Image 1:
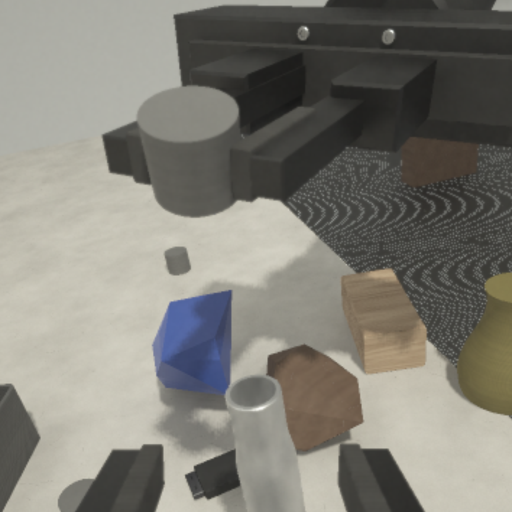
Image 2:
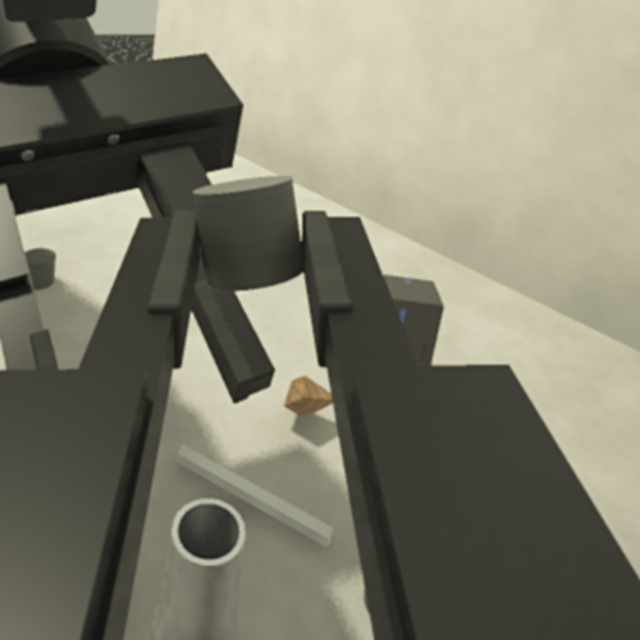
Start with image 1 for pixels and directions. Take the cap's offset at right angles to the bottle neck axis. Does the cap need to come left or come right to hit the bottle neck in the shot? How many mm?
Right, 3.5 mm
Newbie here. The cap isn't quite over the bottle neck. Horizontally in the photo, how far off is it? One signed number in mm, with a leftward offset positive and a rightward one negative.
+3.5 mm
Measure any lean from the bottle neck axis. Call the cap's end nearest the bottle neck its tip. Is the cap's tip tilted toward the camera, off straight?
No.
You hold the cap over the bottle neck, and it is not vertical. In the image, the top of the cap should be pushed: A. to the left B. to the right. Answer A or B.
A
